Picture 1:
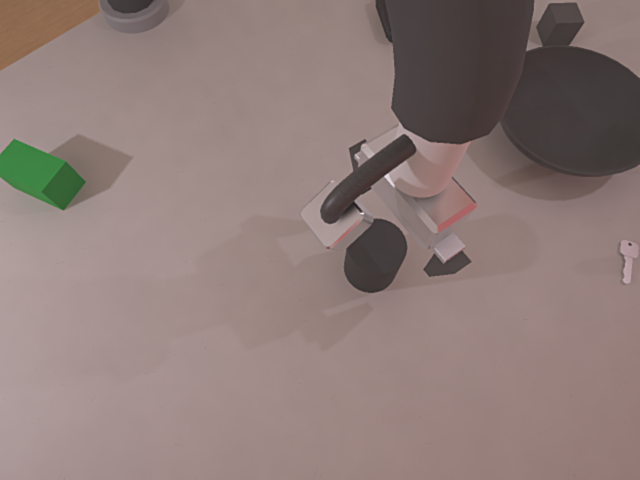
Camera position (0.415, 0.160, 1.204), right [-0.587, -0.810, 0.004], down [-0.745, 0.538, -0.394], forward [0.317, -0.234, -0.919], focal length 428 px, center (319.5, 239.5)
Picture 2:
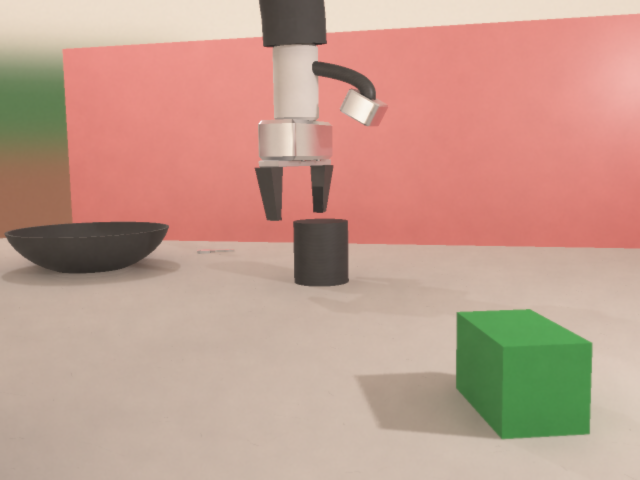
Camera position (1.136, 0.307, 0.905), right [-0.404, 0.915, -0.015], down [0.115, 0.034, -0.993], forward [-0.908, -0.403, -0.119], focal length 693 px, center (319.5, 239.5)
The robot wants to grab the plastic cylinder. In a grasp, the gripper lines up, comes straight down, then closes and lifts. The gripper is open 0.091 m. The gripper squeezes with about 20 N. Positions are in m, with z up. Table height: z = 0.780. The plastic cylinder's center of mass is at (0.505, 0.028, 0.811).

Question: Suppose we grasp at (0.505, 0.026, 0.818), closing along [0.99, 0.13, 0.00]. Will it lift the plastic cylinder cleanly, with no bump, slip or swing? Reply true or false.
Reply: true
